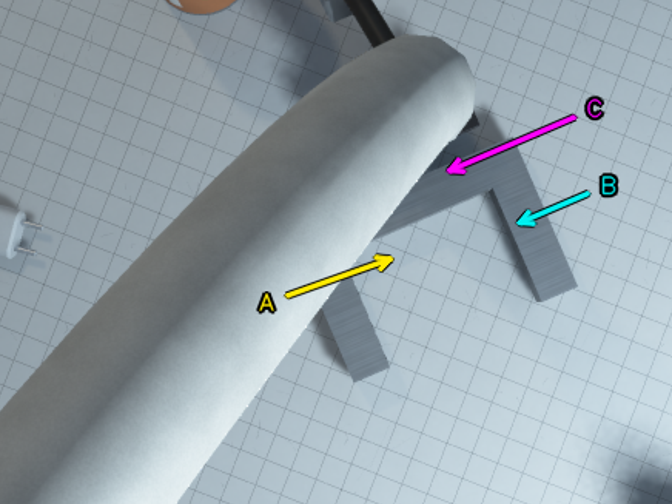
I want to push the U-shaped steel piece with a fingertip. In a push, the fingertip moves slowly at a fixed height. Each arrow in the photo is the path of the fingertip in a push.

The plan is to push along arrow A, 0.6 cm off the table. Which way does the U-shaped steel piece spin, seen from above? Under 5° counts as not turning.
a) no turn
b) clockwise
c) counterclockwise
a
